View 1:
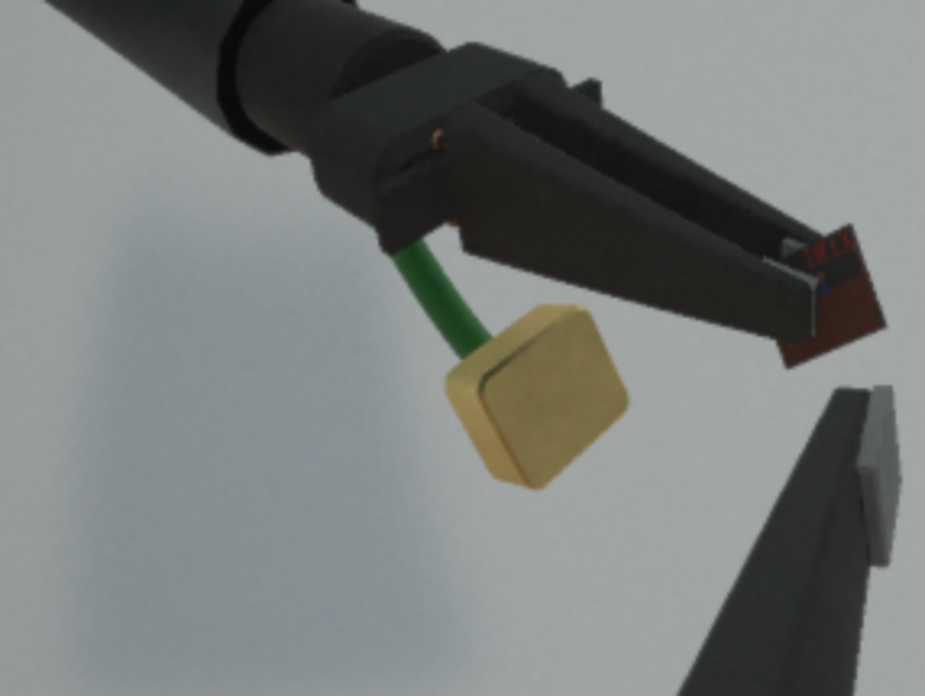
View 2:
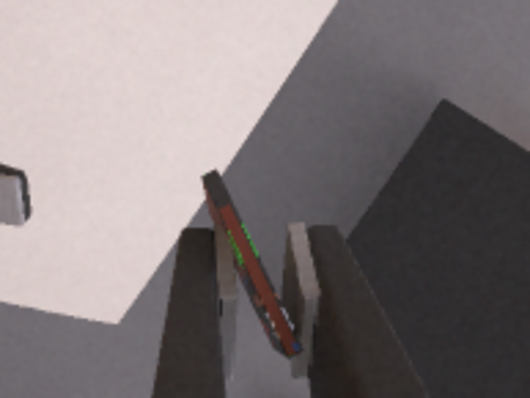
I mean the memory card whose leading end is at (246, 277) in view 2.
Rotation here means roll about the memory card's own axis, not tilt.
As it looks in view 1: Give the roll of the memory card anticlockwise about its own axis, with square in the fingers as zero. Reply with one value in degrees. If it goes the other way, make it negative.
-24
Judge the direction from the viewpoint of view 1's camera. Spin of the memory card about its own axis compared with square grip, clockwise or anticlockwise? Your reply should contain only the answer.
clockwise
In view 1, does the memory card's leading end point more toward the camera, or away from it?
toward
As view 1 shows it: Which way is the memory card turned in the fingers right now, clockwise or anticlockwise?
clockwise
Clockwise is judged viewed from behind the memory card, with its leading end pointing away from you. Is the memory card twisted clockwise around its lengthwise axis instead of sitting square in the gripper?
no
